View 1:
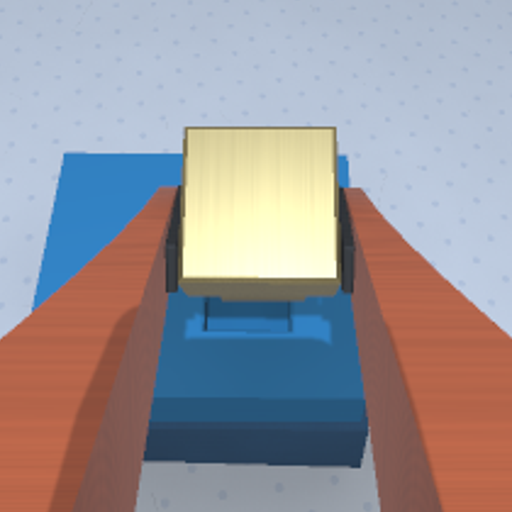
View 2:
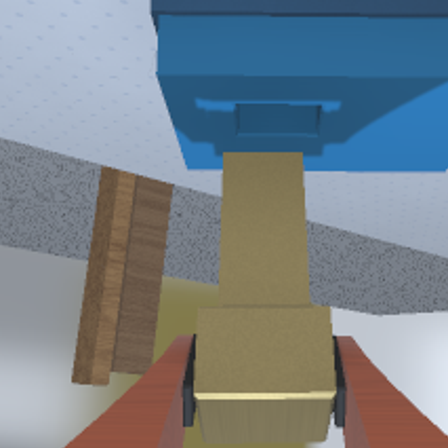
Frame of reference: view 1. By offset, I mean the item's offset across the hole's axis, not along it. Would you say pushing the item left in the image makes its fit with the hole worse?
No
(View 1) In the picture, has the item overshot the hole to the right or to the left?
It has overshot to the right.
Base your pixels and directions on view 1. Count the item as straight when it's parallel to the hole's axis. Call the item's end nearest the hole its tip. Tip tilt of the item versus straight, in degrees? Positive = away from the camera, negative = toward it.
+21°
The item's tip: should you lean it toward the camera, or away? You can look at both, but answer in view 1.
toward
